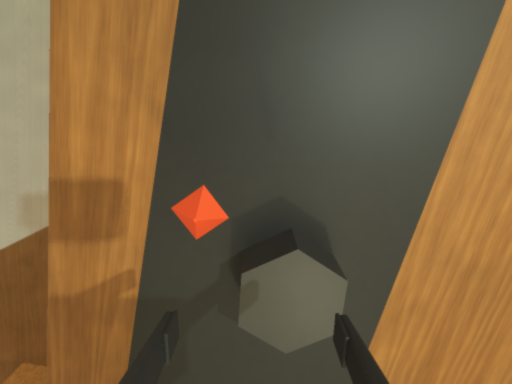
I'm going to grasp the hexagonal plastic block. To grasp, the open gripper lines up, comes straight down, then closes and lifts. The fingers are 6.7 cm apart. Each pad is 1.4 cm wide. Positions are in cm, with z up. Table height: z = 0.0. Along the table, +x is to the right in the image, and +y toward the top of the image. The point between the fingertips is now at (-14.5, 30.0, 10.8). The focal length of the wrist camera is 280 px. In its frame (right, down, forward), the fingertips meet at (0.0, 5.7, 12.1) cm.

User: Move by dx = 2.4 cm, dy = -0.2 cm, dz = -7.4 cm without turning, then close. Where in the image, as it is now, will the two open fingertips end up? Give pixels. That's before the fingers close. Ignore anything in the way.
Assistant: (242, 251) and (340, 252)

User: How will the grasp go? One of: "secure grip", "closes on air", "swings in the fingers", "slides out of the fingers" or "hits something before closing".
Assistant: slides out of the fingers

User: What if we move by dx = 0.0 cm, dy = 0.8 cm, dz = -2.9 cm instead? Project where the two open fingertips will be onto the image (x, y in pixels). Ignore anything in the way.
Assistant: (193, 272) and (320, 274)

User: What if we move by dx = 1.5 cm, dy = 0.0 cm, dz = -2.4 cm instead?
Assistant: (220, 290) and (350, 293)

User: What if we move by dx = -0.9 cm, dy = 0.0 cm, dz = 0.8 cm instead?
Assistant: (151, 336) and (316, 339)

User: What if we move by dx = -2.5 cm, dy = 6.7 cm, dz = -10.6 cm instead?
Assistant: (178, 146) and (268, 147)

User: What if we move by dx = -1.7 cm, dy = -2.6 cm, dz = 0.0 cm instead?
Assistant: (146, 371) and (293, 374)

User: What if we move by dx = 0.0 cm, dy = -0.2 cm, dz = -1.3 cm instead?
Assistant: (186, 308) and (326, 310)

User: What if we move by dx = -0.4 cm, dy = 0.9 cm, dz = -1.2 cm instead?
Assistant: (176, 288) and (320, 290)
